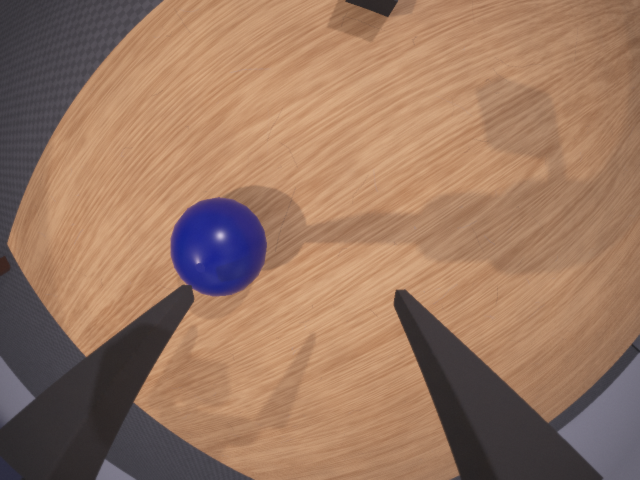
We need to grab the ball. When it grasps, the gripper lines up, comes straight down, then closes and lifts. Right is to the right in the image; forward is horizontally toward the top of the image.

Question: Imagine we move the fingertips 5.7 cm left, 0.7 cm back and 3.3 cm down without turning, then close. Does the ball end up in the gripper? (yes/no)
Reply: no
